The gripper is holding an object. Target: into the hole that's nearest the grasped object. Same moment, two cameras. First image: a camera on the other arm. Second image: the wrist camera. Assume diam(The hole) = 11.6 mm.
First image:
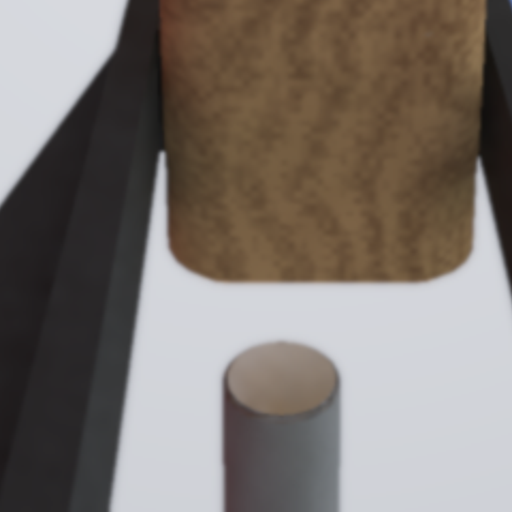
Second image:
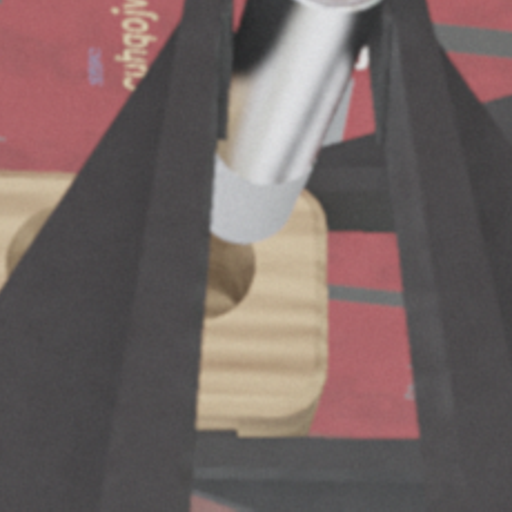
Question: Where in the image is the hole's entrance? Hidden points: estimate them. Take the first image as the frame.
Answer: (292, 186)
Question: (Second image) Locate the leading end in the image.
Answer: (243, 191)
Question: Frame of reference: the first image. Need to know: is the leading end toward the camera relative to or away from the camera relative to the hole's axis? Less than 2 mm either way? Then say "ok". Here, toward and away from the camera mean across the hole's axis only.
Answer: Toward
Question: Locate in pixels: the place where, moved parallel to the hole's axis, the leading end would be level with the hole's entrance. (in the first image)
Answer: (281, 211)
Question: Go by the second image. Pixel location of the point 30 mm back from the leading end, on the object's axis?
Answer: (298, 40)
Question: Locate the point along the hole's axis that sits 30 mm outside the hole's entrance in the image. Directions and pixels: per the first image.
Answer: (291, 467)
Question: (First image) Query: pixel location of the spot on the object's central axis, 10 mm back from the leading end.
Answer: (281, 478)
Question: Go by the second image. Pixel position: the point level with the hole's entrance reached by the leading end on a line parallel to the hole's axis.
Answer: (235, 256)
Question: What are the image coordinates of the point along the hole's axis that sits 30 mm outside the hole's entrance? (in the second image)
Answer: (212, 138)
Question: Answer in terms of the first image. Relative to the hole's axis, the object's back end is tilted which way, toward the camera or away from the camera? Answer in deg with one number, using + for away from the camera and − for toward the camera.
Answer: -6
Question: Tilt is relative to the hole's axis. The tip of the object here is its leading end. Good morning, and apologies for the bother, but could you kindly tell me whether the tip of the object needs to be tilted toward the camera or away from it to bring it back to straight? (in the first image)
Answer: Toward
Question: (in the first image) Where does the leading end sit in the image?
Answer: (281, 376)
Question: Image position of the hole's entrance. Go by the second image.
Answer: (203, 264)
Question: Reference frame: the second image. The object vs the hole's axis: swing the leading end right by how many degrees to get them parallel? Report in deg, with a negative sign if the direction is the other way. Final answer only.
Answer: +6
